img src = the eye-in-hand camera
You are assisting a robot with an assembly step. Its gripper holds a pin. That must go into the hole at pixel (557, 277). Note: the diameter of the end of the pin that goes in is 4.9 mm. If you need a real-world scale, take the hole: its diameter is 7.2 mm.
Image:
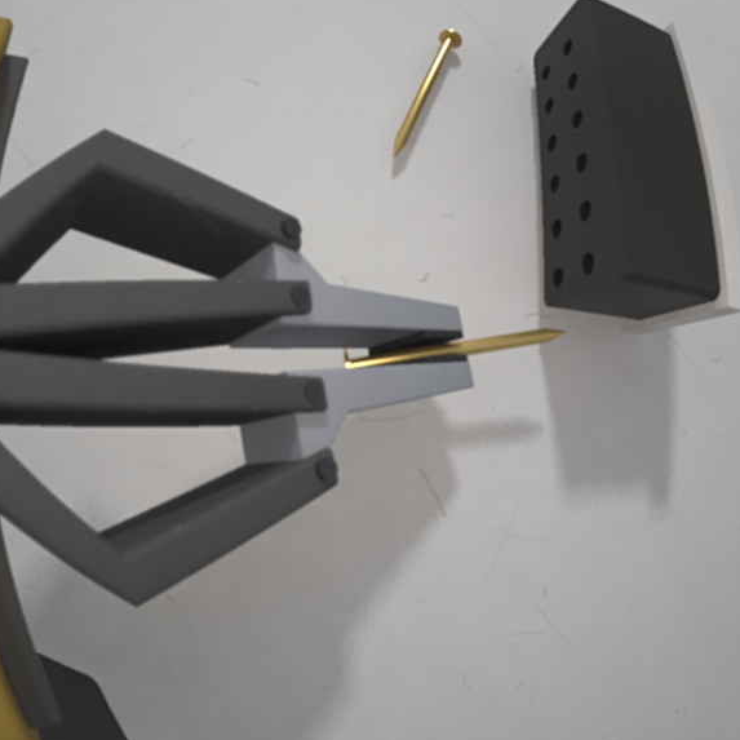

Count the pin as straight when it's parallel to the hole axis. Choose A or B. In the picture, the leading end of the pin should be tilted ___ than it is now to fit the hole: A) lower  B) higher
A

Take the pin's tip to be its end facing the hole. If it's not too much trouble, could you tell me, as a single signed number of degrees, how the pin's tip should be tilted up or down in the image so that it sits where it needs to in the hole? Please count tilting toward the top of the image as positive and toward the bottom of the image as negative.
-14°

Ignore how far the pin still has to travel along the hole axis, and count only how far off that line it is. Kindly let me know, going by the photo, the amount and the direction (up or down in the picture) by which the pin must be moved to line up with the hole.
Up, 17.9 mm

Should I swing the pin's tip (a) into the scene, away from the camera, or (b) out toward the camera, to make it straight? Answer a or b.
a

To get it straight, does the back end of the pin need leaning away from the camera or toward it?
Toward the camera

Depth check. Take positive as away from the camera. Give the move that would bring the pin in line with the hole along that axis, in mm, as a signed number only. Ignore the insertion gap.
+12.2

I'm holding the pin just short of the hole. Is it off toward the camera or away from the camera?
It's off toward the camera.

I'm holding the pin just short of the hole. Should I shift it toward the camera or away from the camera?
I should shift it away from the camera.
